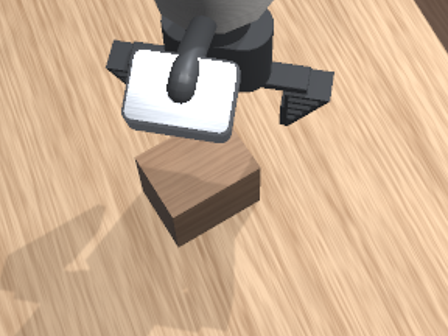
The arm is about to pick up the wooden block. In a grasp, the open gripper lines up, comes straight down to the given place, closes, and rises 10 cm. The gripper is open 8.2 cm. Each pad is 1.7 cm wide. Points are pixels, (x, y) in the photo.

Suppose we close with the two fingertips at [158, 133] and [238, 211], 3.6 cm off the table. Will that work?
Yes.
